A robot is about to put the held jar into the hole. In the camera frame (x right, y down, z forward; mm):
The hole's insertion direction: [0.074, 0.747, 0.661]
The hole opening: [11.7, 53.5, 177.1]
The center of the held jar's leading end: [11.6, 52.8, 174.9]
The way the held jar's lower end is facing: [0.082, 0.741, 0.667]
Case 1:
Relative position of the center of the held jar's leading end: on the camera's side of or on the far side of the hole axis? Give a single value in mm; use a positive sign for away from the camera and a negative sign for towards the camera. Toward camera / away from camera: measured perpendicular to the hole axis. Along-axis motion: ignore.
-1.2
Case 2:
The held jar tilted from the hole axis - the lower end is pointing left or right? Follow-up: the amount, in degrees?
0 degrees
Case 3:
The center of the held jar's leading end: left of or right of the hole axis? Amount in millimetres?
0.0 mm
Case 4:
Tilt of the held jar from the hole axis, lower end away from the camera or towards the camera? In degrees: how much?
0 degrees
